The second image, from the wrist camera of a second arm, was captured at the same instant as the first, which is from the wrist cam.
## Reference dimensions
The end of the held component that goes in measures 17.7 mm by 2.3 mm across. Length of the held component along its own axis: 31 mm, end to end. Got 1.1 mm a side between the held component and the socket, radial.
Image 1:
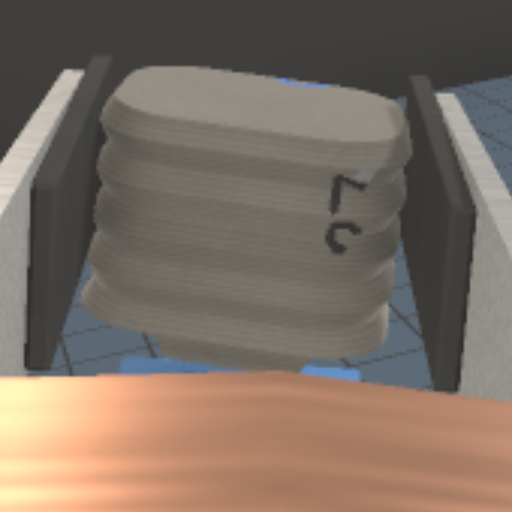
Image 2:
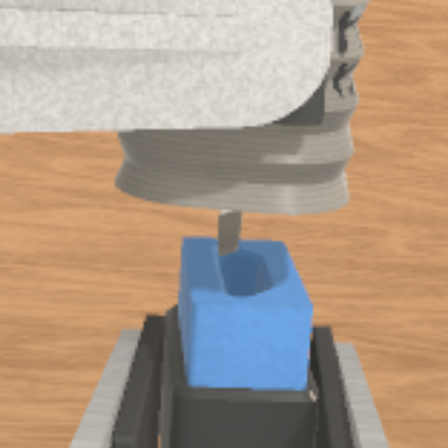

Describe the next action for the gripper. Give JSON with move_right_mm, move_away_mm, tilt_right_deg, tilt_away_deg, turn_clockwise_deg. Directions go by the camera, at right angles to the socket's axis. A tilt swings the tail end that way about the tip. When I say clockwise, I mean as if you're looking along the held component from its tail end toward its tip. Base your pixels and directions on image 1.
{"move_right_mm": 1.2, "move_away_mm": 1.5, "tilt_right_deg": -3, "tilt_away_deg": 0, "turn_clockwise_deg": -7}

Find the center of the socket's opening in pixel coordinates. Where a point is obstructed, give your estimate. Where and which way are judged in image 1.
(239, 386)

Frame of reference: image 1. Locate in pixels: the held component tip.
(230, 364)

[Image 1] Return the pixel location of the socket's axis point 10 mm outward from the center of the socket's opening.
(245, 303)

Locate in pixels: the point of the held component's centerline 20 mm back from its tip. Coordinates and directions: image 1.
(251, 194)

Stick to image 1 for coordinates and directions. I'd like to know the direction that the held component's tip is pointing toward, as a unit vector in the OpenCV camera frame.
[-0.12, 0.98, 0.15]

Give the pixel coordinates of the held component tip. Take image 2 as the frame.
(230, 237)

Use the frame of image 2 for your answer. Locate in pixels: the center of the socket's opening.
(242, 269)

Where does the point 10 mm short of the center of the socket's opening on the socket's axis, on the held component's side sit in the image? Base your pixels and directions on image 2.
(249, 181)

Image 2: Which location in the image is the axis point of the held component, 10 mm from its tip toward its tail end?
(237, 149)

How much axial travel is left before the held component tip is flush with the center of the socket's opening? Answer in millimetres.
3.3 mm

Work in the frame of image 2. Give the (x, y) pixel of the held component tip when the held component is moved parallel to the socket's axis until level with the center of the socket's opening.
(228, 266)

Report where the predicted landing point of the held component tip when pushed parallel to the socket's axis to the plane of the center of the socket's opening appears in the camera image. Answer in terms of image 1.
(228, 392)

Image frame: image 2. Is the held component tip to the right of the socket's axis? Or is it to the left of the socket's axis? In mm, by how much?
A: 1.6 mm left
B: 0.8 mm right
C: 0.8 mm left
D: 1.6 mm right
A

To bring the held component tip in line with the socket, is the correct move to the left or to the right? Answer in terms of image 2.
Right
